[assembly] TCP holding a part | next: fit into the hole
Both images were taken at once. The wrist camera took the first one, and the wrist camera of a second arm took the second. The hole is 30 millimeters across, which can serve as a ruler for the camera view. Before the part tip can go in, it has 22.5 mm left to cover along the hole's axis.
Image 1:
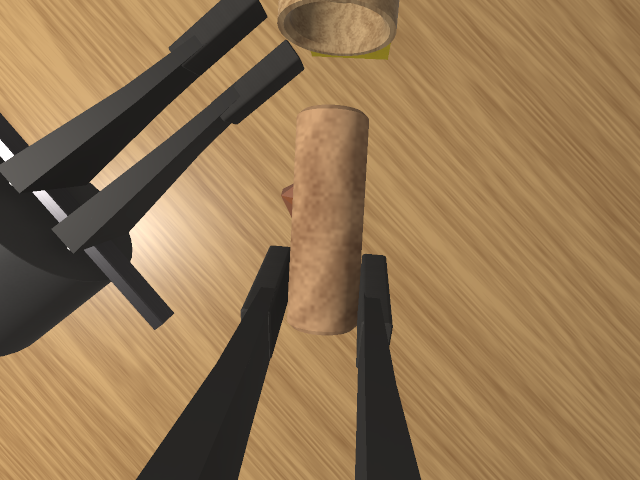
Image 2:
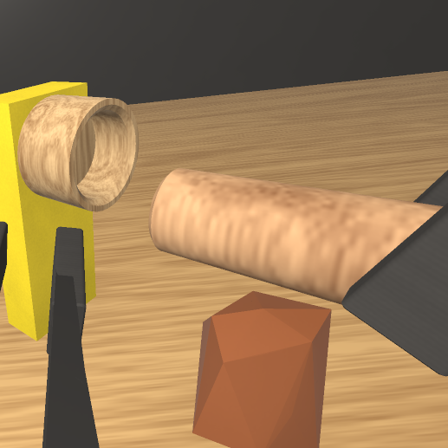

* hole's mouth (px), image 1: x=336, y=31
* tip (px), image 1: x=333, y=114
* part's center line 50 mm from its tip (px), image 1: x=325, y=253
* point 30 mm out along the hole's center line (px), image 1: x=328, y=127
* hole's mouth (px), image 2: x=107, y=156
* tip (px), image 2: x=167, y=209
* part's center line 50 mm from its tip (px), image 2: x=373, y=254
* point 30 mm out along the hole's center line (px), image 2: x=193, y=172
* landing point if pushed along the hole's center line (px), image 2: x=107, y=193
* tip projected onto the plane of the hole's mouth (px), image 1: x=338, y=49

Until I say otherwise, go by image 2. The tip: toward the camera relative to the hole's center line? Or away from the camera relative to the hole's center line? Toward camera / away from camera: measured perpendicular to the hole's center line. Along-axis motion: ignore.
away

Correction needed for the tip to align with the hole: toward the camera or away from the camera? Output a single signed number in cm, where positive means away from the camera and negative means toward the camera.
-0.55

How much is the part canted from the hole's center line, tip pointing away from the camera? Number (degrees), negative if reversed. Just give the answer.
-1

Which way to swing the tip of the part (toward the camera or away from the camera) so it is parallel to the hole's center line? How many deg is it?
away, 1°

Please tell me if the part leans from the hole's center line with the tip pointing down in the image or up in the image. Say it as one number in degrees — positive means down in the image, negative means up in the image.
2

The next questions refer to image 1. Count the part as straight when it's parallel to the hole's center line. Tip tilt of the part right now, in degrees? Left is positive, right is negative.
+2°

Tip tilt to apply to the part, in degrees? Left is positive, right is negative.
-2°

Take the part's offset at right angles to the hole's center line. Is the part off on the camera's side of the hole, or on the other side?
the other side

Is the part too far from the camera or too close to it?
Too far from the camera, by 13.1 mm.
